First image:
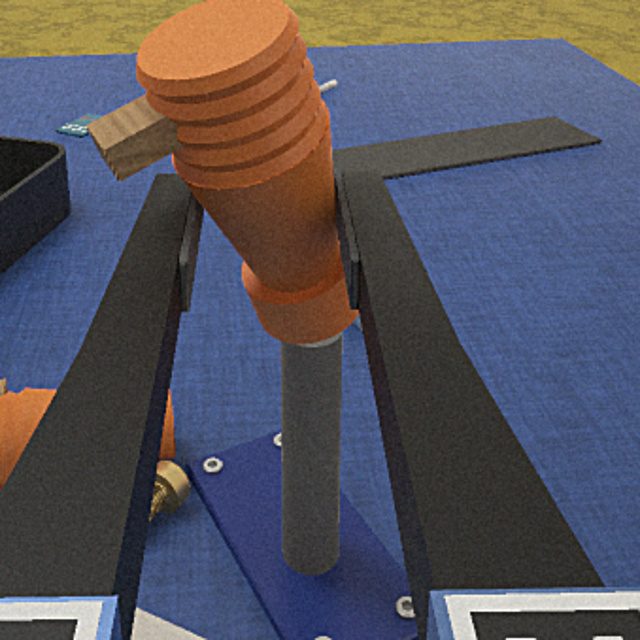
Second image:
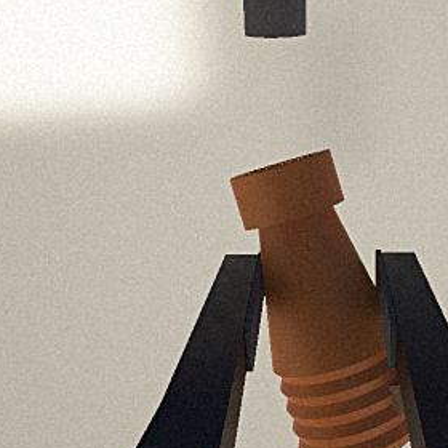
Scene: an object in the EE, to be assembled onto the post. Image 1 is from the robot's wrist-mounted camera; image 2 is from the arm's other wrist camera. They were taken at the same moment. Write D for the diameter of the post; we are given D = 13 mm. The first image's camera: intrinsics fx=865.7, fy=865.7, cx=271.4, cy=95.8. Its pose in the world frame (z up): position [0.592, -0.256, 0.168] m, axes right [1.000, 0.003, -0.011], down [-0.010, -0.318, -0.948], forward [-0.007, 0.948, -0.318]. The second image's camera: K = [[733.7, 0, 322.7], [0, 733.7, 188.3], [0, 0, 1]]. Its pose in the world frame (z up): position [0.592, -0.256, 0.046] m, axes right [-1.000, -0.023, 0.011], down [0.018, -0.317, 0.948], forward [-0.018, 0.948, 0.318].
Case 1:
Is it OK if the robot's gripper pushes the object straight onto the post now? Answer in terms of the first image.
No. Tilt the object's back end 15° to the right and 15° away from the viewer, pivoting on its leading end. Shift the object 23.4 mm away from the viewer. Then guide it straight on.
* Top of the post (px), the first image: [311, 328]
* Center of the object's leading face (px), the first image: [311, 300]
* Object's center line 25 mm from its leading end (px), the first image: [272, 194]
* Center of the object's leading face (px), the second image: [279, 163]
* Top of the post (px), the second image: [275, 34]
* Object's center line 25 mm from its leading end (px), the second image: [316, 288]
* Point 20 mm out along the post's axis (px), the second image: [278, 126]
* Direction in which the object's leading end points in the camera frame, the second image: [-0.28, -0.96, -0.07]
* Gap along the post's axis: 21.4 mm
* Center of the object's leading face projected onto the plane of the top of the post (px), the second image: [275, 49]
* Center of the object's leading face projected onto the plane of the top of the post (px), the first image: [311, 401]

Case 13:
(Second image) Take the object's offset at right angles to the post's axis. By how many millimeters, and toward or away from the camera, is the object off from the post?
23.4 mm toward the camera.

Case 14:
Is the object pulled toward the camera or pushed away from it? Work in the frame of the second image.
pulled
